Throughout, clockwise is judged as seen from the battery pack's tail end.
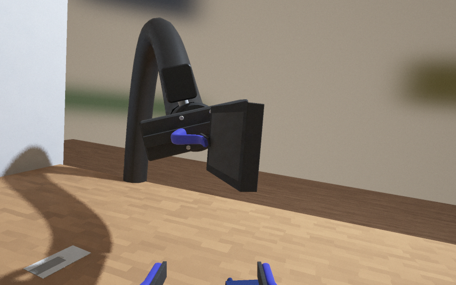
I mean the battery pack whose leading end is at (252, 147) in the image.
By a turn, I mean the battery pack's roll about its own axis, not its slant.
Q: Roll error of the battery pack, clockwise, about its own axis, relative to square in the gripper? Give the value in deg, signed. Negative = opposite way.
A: -17
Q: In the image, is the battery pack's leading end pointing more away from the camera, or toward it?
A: Toward
